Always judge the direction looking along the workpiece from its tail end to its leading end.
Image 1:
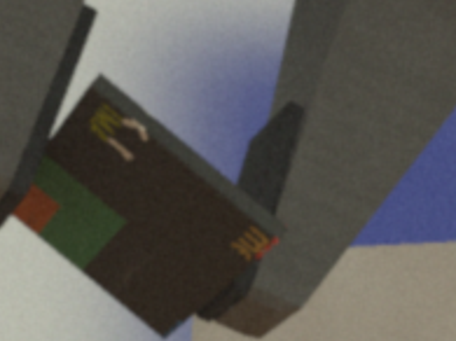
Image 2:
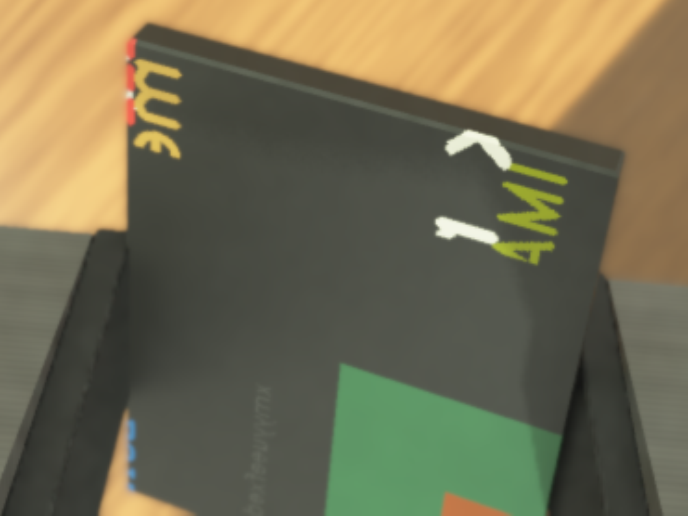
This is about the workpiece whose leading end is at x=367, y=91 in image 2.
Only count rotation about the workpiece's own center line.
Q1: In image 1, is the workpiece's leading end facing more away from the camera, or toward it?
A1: toward
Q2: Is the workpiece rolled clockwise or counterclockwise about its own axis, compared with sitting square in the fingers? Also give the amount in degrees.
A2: counterclockwise, 17.5°
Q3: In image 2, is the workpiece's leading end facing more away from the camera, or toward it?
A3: toward
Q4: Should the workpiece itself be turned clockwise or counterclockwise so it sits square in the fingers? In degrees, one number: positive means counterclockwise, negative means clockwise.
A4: -17.5
